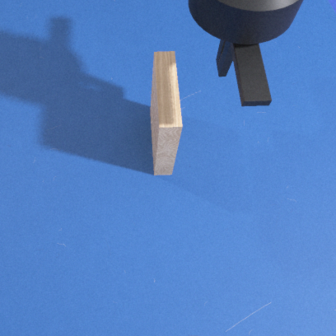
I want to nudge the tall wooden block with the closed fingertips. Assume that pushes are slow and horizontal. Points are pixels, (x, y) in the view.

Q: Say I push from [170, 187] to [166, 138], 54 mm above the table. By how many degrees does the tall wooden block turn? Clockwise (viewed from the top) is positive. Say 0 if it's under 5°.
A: 0
